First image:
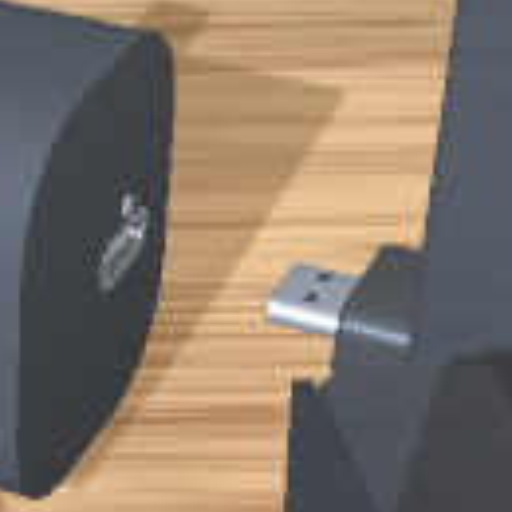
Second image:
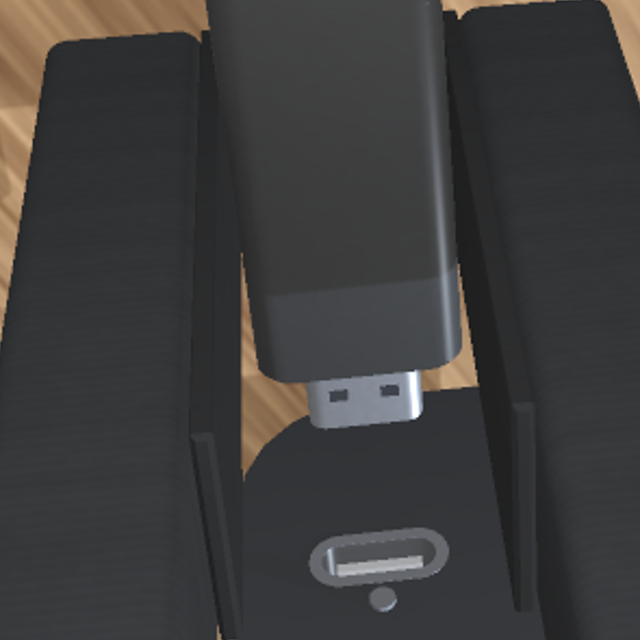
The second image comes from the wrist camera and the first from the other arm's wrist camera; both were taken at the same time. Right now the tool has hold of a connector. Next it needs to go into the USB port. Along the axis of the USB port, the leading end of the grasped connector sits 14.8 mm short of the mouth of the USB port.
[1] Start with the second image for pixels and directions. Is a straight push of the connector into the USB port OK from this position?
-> Yes. It's lined up and straight, so slide it straight in.
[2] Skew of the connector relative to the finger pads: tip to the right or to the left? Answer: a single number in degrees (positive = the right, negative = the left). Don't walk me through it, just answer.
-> 1
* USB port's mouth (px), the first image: (124, 248)
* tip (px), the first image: (280, 290)
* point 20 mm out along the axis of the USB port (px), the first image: (337, 301)
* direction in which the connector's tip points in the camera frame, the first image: [-0.89, -0.27, 0.36]
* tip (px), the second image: (366, 414)
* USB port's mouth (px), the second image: (379, 556)
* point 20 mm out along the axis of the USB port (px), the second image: (359, 364)
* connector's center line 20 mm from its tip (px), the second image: (344, 197)
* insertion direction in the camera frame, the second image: [0.06, 0.84, 0.54]
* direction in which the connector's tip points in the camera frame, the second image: [0.06, 0.84, 0.54]
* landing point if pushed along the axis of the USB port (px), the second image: (380, 554)
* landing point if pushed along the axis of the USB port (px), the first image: (123, 251)
